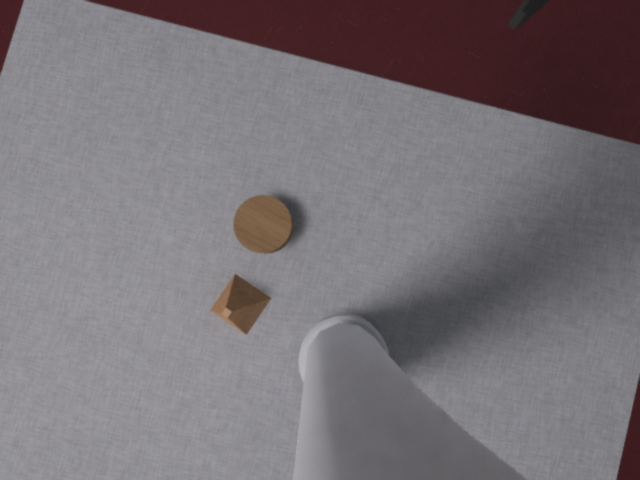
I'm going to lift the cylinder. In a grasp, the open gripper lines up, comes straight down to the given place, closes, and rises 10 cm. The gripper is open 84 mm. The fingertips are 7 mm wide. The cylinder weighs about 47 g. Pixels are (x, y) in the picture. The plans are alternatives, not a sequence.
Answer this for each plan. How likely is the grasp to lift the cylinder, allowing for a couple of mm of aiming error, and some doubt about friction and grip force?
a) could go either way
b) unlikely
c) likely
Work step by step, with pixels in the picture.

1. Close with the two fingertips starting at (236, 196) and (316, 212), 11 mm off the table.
Way in: clear.
The fingers overlap it by 21 mm from their tips.
They meet a corner or a slope.
That's too steep for friction to hold.
Answer: b

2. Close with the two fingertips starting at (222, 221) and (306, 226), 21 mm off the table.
Way in: clear.
The fingers overlap it by 11 mm from their tips.
Width at the pads: 55 mm
Once gripped, the pads press on it head-on.
Weight: about 47 g
Center of mass: (264, 225), 1 mm horizontally from the middle of where it's gripped
The pads can hold that.
Answer: c

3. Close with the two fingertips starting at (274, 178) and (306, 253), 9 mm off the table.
Way in: clear.
The fingers overlap it by 23 mm from their tips.
They meet a corner or a slope.
That's too steep for friction to hold.
Answer: b

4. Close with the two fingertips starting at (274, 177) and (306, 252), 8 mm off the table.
Way in: clear.
The fingers overlap it by 24 mm from their tips.
They only catch its edge, so the first finger pushes it aside.
Answer: b

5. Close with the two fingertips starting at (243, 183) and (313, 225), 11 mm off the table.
Way in: clear.
The fingers overlap it by 20 mm from their tips.
They meet a corner or a slope.
That's too steep for friction to hold.
Answer: b
